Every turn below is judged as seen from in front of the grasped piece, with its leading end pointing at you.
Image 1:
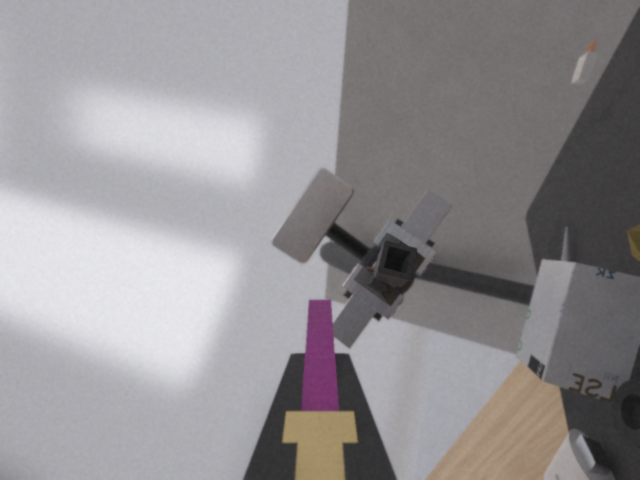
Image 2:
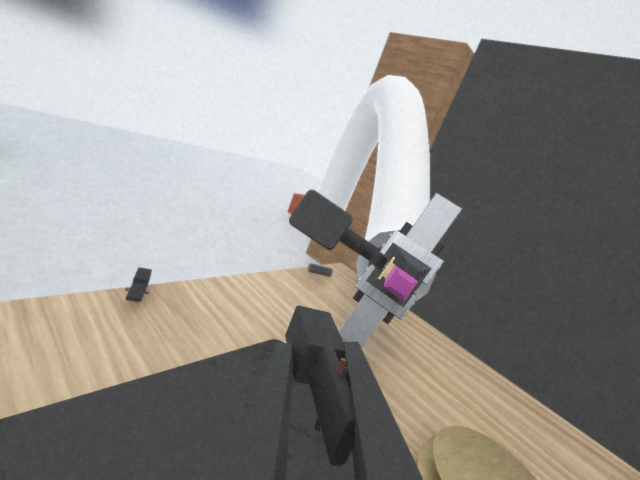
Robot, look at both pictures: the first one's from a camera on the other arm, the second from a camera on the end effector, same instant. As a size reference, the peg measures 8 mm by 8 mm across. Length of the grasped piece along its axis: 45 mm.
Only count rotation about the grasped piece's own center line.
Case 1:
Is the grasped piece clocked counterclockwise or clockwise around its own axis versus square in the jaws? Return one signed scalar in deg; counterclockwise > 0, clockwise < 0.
+21.5
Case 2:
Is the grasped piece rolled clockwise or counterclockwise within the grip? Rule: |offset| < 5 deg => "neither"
counterclockwise
